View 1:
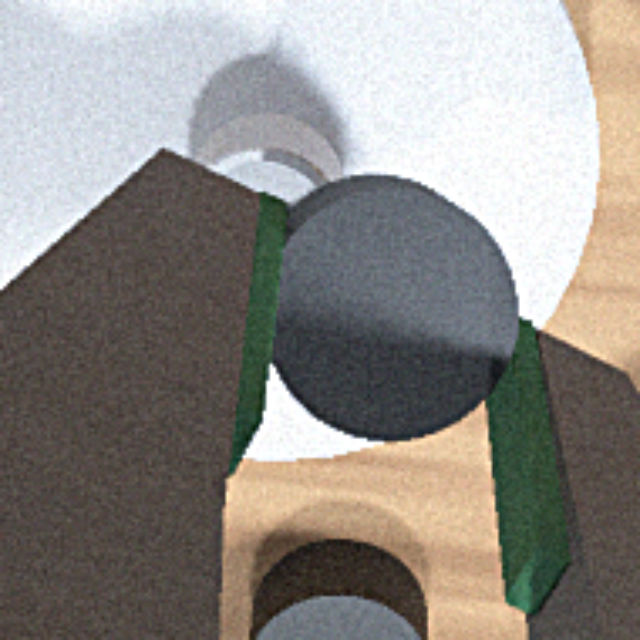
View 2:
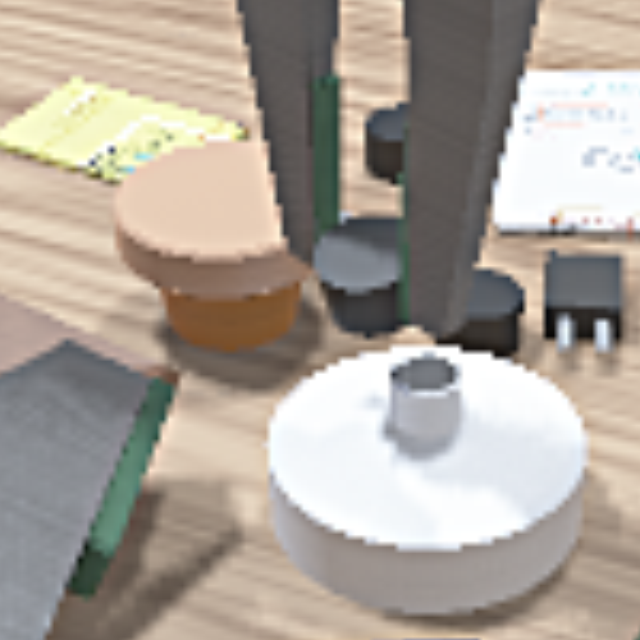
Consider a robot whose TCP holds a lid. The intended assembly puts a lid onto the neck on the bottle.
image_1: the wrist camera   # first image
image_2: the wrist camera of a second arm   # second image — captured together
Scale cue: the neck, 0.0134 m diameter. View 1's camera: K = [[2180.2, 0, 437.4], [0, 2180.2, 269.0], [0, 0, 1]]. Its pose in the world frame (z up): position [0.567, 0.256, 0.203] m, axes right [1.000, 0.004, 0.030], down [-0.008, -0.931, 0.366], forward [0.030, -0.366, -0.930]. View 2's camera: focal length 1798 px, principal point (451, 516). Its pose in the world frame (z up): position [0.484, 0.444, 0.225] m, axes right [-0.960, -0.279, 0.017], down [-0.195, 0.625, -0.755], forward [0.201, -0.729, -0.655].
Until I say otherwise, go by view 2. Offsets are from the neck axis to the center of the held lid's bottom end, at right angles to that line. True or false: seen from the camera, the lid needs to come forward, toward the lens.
True

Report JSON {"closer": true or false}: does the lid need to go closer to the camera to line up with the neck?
{"closer": true}

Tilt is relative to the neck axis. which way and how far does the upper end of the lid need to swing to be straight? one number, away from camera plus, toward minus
+11°

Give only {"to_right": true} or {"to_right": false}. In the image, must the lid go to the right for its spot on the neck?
{"to_right": true}

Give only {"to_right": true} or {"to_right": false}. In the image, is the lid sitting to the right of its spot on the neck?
{"to_right": false}
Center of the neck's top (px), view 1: (262, 223)
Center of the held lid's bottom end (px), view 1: (373, 292)
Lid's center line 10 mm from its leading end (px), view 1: (389, 311)
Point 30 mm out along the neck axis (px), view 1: (244, 370)
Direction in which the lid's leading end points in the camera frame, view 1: [-0.14, -0.13, 0.98]
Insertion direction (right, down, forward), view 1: [-0.03, -0.37, 0.93]
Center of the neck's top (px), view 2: (427, 373)
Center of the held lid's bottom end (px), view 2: (379, 299)
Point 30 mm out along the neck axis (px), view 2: (429, 230)
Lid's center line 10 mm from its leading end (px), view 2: (369, 259)
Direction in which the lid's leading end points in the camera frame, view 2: [0.16, 0.60, 0.78]
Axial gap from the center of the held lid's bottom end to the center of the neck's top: 13.6 mm
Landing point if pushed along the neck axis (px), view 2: (380, 362)
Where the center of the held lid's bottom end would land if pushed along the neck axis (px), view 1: (373, 231)
